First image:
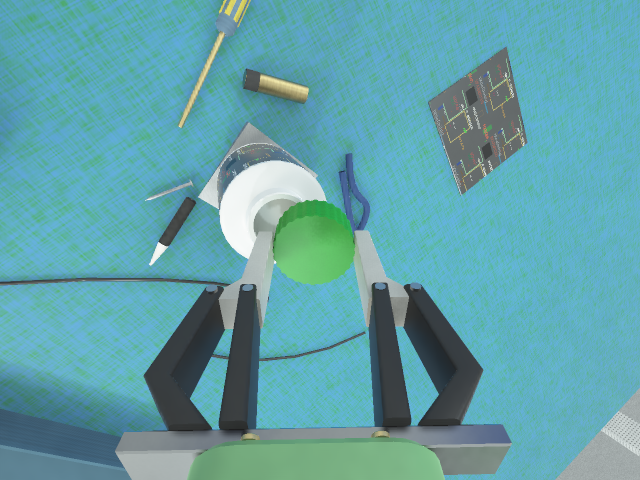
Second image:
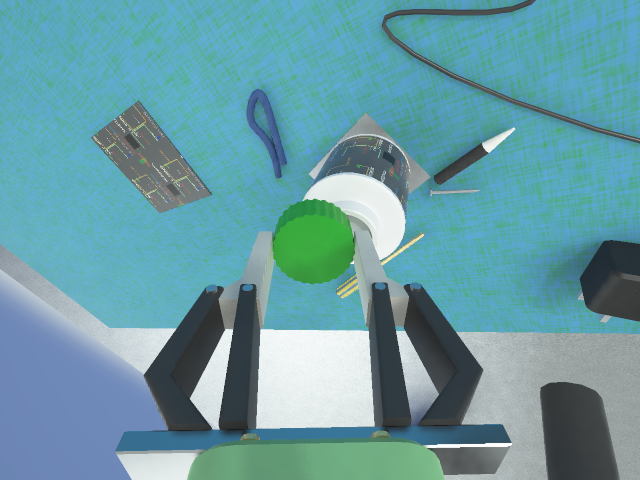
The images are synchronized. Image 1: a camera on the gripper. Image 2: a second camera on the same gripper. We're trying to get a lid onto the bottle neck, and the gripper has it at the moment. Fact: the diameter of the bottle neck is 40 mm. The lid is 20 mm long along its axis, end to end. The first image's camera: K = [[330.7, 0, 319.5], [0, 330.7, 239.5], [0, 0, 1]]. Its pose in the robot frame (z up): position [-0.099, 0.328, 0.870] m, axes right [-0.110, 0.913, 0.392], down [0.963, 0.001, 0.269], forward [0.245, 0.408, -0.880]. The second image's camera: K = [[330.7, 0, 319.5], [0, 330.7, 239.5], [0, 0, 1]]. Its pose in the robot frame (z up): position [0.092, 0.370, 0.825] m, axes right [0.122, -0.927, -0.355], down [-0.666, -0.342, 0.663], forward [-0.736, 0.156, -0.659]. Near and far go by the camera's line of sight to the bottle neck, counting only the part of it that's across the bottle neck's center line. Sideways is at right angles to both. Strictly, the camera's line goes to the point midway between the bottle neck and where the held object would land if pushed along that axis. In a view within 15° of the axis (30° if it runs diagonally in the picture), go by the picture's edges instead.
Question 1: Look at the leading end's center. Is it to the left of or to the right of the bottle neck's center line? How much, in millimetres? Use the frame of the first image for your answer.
Right, 14.1 mm
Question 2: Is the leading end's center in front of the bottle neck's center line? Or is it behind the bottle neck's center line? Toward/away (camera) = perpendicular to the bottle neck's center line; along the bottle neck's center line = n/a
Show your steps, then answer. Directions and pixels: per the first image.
The first image: leading end at (313, 234), bottle neck at (280, 224)
The second image: leading end at (313, 233), bottle neck at (346, 236)
Let g be the gap along the axis, d the offset away from the first image's camera, and s the offset to the right in the first image
s ≈ 14.1 mm
In the first image it looks 14.4 mm out along the axis: 0.41 g + 0.91 d - 0.08 s = 14.4
In the second image it looks 4.3 mm out along the axis: 0.61 g - 0.62 d + 0.5 s = 4.3
Solving: g = 8.8 mm, d = 13.1 mm
So: Behind
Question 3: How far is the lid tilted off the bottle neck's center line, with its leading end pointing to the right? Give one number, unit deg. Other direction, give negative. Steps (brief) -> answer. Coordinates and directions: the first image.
Leading end at (313, 234)
10 mm back along its center line: (314, 243)
If it were straight, that would be at (318, 241)
The difference has a component of 5.0 px to the left
At about 1.72 px/mm, that's 5.0 / 1.72 = 2.9 mm
Its rear end leans asin(2.9 / 10) = 17° that way, so its leading end points to the right
So: 17
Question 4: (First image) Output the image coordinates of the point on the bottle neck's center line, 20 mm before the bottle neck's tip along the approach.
(287, 237)
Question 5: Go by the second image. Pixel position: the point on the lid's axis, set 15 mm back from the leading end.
(313, 246)
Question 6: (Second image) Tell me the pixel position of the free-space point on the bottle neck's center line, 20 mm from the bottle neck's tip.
(339, 256)
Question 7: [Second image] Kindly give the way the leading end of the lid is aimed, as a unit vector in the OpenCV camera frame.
[-0.02, -0.52, 0.86]
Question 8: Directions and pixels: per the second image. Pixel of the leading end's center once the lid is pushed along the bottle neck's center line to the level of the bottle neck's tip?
(317, 225)
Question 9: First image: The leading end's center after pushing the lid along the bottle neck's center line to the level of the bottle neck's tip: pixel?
(310, 228)
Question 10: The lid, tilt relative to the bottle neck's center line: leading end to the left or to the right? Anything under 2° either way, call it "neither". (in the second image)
Left
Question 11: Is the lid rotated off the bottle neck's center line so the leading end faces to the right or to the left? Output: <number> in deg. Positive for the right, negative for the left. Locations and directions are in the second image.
-13
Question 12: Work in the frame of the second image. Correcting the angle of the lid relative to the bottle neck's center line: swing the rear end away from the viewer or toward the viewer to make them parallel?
Away
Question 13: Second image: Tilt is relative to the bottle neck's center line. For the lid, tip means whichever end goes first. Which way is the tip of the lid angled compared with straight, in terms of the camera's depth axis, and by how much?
Away from the camera, 10°
